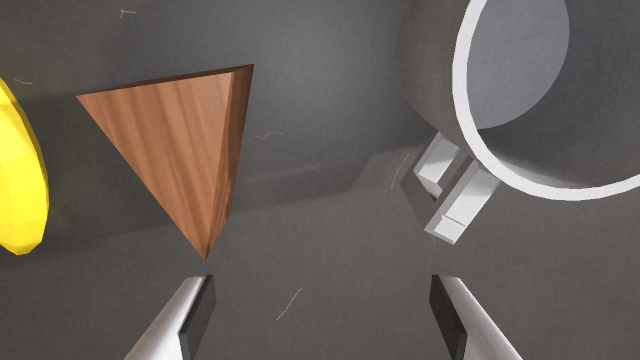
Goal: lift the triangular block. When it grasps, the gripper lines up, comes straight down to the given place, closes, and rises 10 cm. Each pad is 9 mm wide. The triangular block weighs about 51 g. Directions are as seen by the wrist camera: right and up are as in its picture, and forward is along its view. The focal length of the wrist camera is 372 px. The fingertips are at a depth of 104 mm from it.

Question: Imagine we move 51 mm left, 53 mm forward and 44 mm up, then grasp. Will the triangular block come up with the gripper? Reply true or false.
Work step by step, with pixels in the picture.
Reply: Open fingertips: [129, 148] and [271, 147]
Their height above the table: 20 mm
Way in: clear.
The fingers overlap it by 24 mm from their tips.
Width at the pads: 34 mm
Once gripped, the pads press on it about 20° from head-on.
Weight: about 51 g
Center of mass: [192, 135], 6 mm horizontally from the middle of where it's gripped
The pads can hold that.
Answer: true

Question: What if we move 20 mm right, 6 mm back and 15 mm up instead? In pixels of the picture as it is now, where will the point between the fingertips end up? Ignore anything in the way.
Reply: [399, 237]
